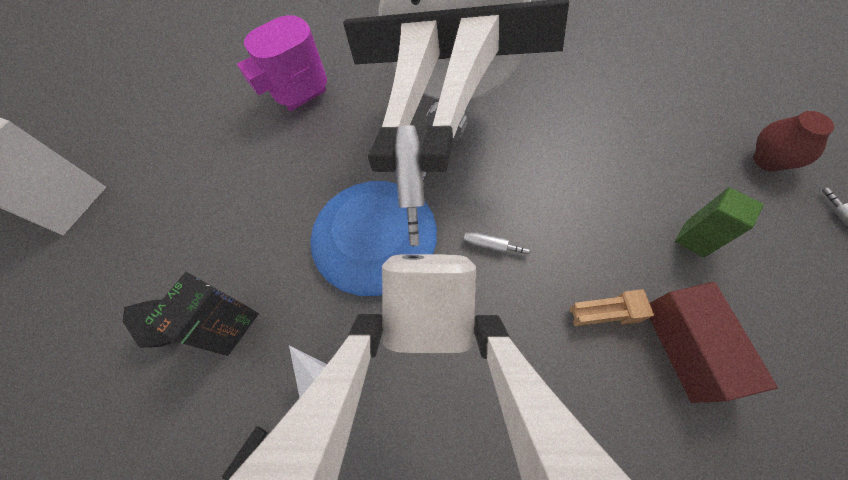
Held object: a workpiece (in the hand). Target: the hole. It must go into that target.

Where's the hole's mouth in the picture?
(413, 257)
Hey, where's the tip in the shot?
(414, 245)
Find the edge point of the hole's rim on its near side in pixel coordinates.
(413, 258)
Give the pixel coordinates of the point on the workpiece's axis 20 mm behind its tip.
(410, 188)
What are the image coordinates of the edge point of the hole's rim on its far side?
(413, 256)
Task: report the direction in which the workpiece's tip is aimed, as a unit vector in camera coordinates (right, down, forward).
[0.06, 0.99, 0.15]
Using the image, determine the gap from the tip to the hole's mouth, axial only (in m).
0.0039
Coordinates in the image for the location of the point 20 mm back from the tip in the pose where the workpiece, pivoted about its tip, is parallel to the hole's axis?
(414, 188)
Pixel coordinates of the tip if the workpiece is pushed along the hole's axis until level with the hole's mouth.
(414, 256)
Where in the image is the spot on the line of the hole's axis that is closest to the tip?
(413, 246)
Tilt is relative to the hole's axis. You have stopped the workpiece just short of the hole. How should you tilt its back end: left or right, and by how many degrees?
Right, 4°
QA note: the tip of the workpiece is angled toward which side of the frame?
Right
